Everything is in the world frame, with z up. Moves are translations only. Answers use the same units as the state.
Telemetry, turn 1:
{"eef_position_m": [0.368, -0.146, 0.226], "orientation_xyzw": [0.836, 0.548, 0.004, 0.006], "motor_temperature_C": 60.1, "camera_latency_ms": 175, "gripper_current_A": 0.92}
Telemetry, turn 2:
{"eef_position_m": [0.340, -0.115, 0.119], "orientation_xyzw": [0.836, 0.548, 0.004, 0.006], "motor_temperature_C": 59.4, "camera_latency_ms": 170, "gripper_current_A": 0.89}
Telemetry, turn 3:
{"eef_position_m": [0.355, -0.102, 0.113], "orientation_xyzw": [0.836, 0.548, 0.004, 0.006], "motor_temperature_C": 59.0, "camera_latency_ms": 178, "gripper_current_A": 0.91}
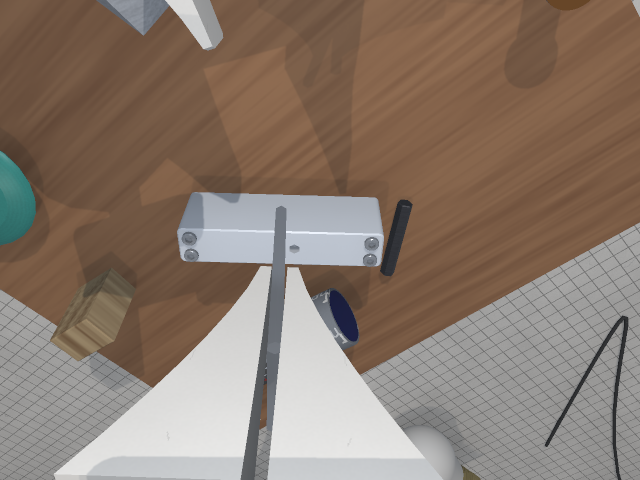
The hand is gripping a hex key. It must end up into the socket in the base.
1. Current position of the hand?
[0.355, -0.102, 0.113]

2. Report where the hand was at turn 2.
[0.340, -0.115, 0.119]
